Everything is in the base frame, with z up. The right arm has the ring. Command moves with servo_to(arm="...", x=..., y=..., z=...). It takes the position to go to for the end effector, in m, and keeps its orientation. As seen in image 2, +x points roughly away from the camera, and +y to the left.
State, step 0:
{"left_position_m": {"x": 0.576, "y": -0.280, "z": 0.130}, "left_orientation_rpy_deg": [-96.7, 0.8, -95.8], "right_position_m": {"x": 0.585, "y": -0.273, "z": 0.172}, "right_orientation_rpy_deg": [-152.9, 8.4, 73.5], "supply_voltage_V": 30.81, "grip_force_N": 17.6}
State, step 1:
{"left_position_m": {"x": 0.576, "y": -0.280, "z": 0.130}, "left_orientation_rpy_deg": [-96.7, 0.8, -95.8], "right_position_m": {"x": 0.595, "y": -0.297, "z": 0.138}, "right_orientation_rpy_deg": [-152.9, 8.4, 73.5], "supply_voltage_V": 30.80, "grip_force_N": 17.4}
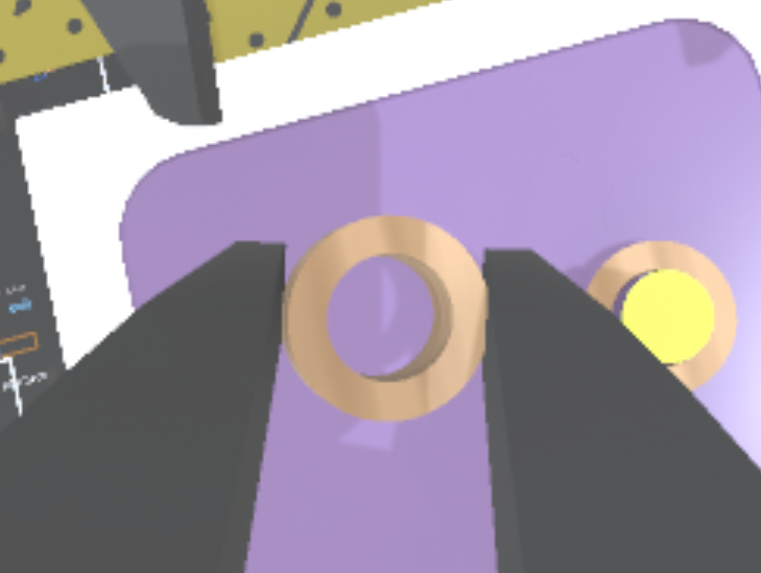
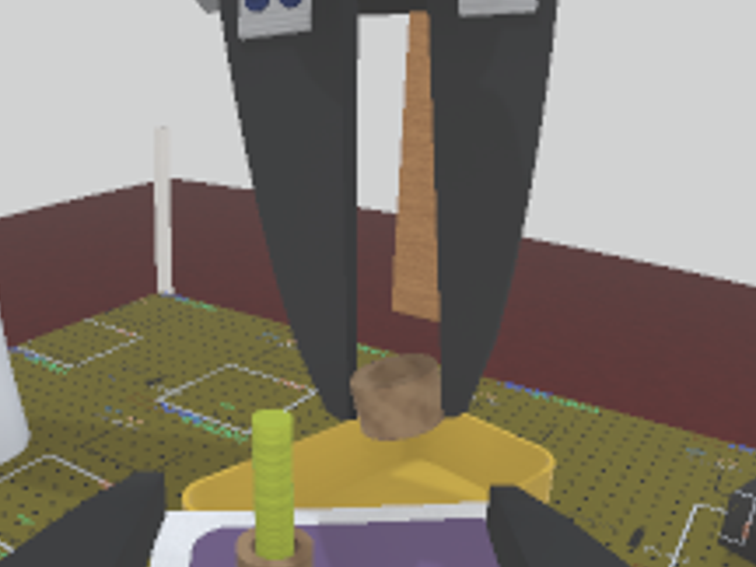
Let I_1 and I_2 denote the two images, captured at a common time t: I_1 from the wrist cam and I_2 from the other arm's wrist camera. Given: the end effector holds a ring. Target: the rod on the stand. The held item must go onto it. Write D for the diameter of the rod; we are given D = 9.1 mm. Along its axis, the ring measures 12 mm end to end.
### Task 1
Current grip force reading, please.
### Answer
17.4 N
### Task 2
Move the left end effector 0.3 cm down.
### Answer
servo_to(arm="left", x=0.576, y=-0.280, z=0.127)
